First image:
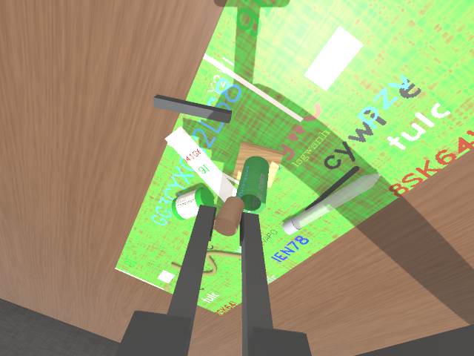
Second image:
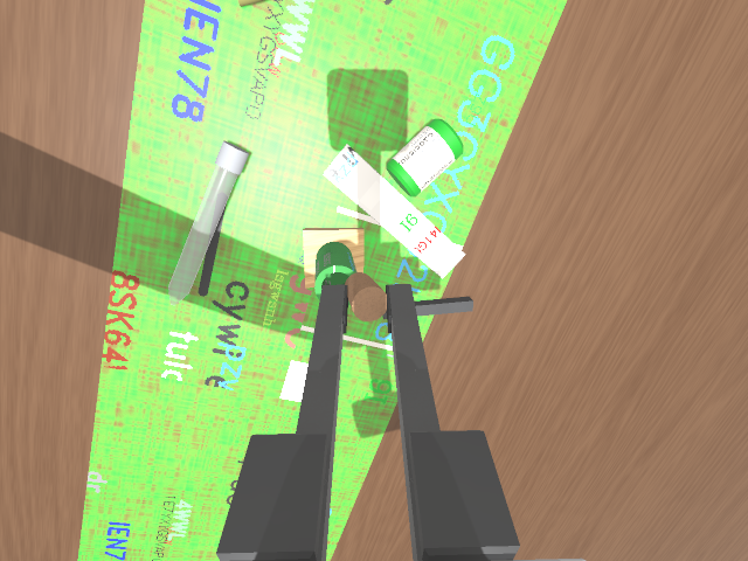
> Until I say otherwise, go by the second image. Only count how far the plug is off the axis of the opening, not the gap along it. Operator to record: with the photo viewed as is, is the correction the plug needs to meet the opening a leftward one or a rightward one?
Leftward
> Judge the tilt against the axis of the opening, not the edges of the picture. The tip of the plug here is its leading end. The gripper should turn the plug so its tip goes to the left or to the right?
So the tip goes to the right.
